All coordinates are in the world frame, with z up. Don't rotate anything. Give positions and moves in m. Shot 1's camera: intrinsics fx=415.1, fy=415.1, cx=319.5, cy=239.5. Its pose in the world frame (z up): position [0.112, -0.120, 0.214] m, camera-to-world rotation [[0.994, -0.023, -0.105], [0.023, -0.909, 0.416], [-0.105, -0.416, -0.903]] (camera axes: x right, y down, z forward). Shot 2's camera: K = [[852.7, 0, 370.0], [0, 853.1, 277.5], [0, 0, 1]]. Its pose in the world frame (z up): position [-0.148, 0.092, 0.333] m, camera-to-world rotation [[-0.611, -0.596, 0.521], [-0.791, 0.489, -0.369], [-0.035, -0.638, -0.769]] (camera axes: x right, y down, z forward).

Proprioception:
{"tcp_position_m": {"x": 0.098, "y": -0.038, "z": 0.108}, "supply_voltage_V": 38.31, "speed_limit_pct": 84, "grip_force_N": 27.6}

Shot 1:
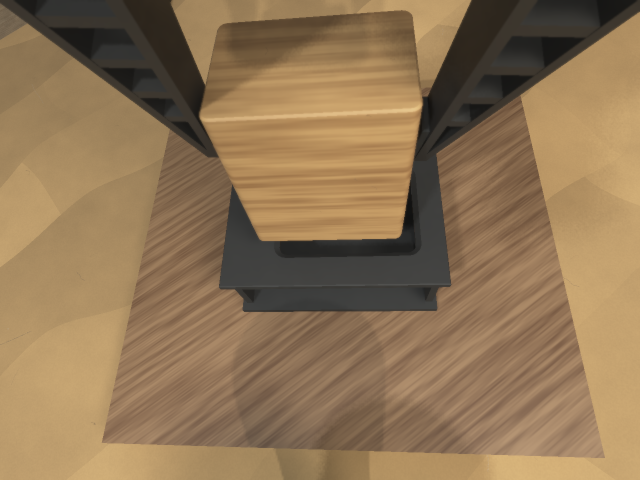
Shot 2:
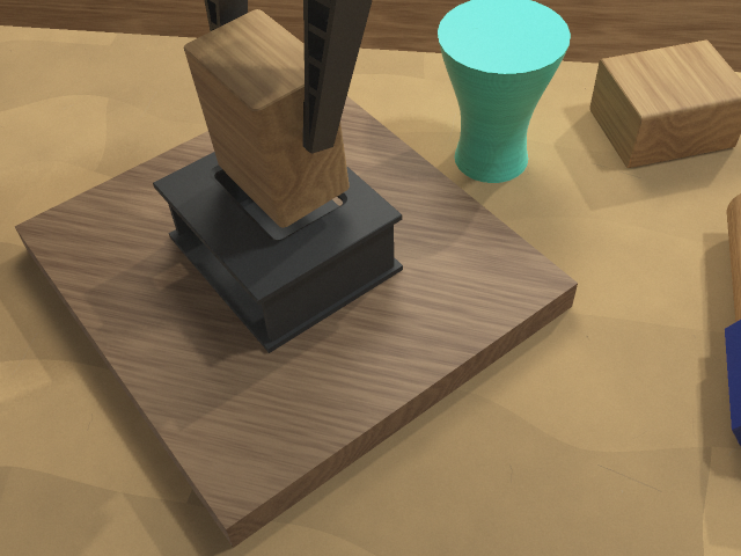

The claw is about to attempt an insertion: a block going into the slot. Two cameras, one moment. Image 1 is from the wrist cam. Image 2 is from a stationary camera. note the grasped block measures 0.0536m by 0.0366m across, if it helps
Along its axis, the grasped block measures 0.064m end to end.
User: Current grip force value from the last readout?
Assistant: 27.6 N

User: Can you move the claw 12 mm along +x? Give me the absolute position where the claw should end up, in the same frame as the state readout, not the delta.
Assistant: {"x": 0.110, "y": -0.038, "z": 0.108}
